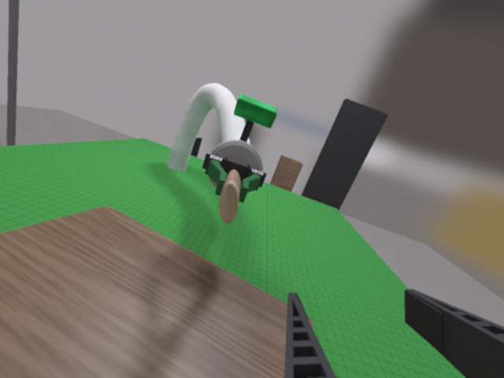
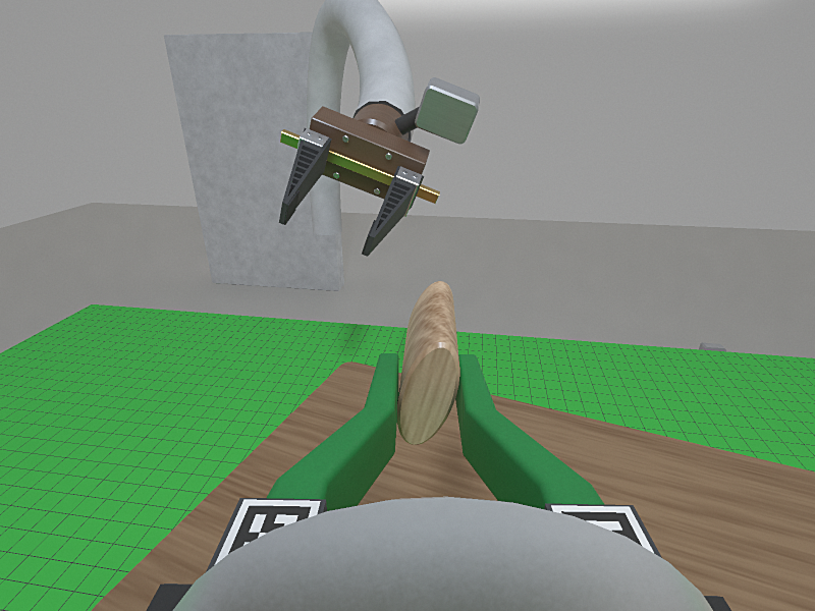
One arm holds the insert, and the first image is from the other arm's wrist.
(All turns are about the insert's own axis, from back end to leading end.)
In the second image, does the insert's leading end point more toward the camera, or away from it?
away

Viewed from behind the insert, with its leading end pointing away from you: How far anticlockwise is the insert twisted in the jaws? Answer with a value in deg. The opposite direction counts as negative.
-14

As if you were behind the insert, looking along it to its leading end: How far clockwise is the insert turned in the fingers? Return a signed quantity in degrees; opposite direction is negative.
14

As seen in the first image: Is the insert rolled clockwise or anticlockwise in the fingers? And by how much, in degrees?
14° anticlockwise
